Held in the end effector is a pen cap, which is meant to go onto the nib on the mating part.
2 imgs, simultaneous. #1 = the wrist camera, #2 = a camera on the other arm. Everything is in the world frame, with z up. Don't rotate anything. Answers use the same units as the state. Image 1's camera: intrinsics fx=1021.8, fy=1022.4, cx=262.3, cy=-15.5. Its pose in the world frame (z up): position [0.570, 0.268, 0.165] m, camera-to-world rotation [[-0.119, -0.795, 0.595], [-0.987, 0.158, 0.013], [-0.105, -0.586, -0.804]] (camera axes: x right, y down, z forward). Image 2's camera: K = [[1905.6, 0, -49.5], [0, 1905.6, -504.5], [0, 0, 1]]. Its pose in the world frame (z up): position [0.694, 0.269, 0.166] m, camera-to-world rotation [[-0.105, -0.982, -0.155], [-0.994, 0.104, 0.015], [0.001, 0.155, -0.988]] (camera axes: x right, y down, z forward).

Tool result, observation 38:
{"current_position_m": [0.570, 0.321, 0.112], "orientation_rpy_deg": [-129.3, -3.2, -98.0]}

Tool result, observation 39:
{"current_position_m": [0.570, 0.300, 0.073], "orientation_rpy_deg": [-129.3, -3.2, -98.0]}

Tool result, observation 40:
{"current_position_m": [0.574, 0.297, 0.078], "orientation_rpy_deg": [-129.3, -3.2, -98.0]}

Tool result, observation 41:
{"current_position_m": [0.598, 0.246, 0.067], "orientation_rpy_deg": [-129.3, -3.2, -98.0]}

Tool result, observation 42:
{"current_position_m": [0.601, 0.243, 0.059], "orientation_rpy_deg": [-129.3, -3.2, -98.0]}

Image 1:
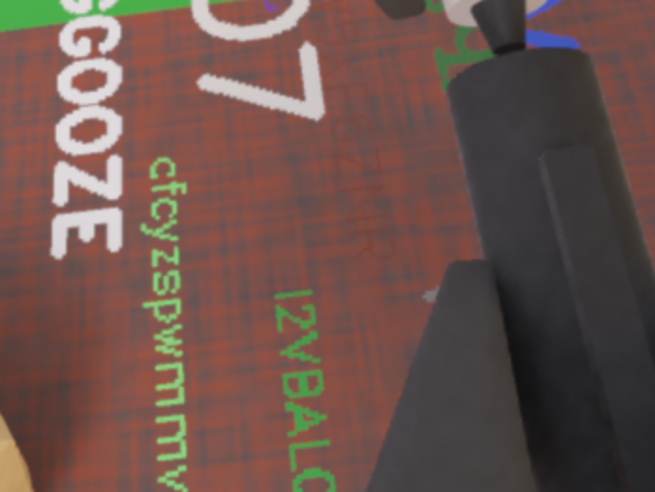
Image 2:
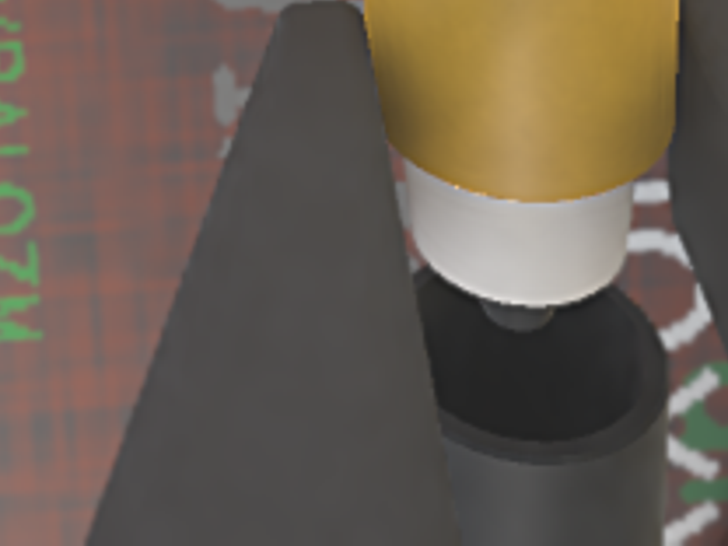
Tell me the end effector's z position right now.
0.059
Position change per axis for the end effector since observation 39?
[0.031, -0.057, -0.014]
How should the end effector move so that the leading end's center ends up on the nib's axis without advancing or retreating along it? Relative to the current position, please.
[0.000, 0.000, 0.000]
